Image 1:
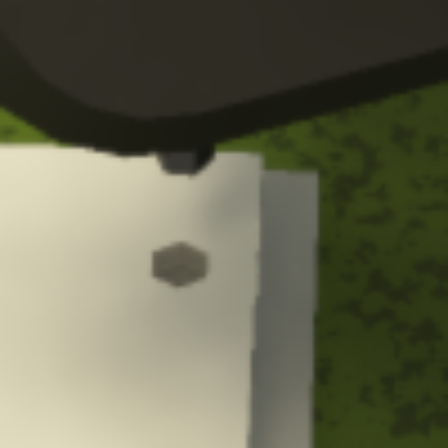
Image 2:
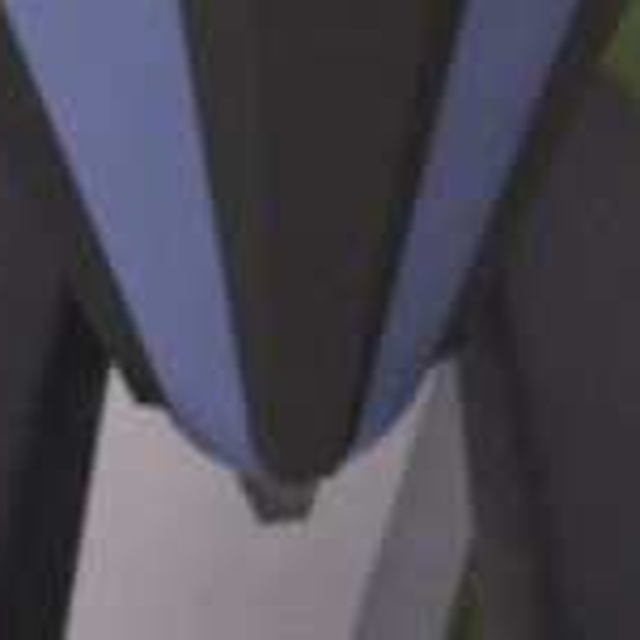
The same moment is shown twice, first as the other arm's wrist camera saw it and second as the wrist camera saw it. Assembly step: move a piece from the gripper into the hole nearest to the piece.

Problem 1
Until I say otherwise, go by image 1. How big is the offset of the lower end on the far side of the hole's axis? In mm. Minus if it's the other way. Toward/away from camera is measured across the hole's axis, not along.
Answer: 0.0
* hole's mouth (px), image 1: [179, 264]
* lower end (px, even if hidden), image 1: [183, 158]
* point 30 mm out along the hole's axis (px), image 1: [177, 86]
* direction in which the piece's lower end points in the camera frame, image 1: [0.01, 0.63, 0.78]
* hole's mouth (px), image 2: [281, 469]
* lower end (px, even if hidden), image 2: [289, 440]
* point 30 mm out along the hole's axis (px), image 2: [281, 411]
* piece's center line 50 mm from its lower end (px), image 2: [288, 299]
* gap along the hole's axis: 18.4 mm
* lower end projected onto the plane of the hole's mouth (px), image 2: [288, 472]
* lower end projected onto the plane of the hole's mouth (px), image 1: [184, 264]
